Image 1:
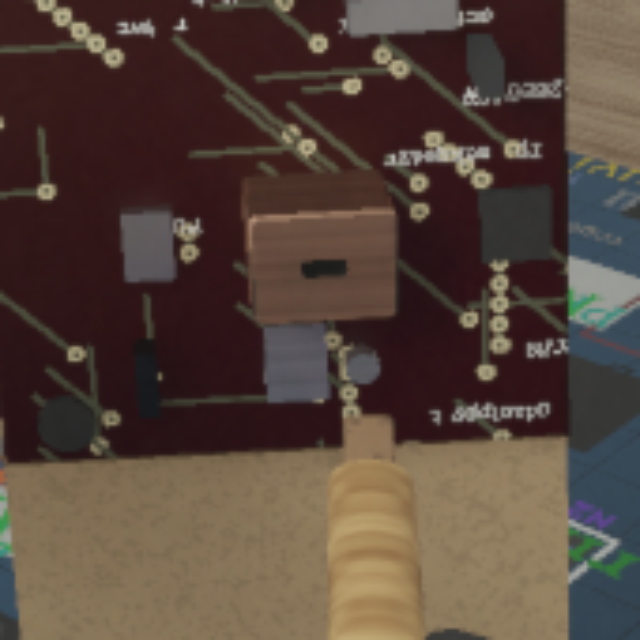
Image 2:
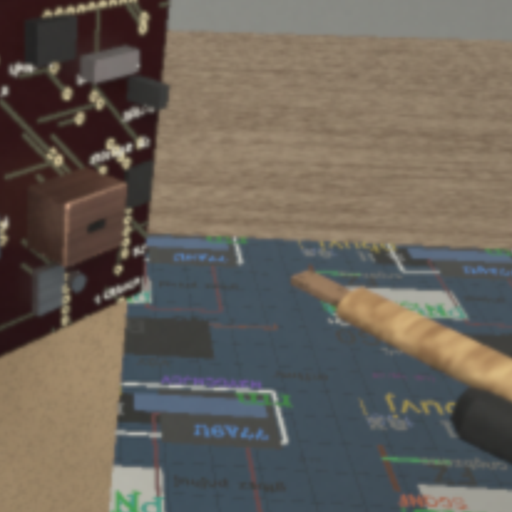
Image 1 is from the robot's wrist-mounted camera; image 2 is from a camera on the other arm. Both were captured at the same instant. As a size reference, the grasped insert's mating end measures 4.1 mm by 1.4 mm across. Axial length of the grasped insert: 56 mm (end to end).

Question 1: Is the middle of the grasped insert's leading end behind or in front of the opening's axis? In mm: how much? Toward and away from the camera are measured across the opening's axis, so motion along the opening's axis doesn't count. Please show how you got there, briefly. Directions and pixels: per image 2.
Image 2: leading end at (300, 277), opening at (96, 225)
Image 1: leading end at (368, 422), opening at (324, 268)
Let g be the gap along the axis, d the offset away from image 2's camera, and s the offset downward in image 2
s ≈ -5.8 mm
In image 2 it looks 30.0 mm out along the axis: 0.78 g + 0.63 d + 0.01 s = 30.0
In image 1 it looks 0.7 mm across the axis (right is positive): 0.76 d - 0.65 s = 0.7
Solving: g = 41.8 mm, d = -4.0 mm
Answer: 4.0 mm in front
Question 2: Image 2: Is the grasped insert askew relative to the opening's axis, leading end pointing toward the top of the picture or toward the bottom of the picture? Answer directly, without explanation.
up
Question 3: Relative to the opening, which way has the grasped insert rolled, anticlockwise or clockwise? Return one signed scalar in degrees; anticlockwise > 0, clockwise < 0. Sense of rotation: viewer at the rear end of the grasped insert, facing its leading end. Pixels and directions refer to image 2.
-1
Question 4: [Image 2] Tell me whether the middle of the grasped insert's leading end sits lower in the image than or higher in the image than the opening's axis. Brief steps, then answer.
Leading end at (300, 277), opening at (96, 225)
Gap along the axis ≈ 41.9 mm
Pushed straight in, it lands at (97, 189)
Its miss has a component of 33.1 px toward the top of the picture
Scale that way ≈ 5.76 px/mm
Offset = 33.1 / 5.76 = 5.7 mm
Answer: higher
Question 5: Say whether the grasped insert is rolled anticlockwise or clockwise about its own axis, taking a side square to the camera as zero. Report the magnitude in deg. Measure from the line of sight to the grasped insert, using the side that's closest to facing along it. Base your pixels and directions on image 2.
Can't tell exactly from this view: somewhere between 4° anticlockwise and 45° anticlockwise. A closer look or another angle would help.
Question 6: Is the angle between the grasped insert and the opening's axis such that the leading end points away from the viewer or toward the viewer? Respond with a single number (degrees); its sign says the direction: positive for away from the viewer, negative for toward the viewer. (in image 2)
5
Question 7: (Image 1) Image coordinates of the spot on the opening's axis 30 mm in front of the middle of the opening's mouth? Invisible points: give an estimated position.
(358, 420)
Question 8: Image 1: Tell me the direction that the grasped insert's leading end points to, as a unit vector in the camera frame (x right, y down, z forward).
[0.15, -0.31, 0.94]
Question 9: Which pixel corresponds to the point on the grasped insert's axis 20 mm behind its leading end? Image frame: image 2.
(419, 337)
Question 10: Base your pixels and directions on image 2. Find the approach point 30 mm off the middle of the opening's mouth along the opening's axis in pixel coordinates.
(229, 287)
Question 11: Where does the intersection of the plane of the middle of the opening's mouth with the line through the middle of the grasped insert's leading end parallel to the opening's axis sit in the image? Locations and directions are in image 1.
(318, 207)
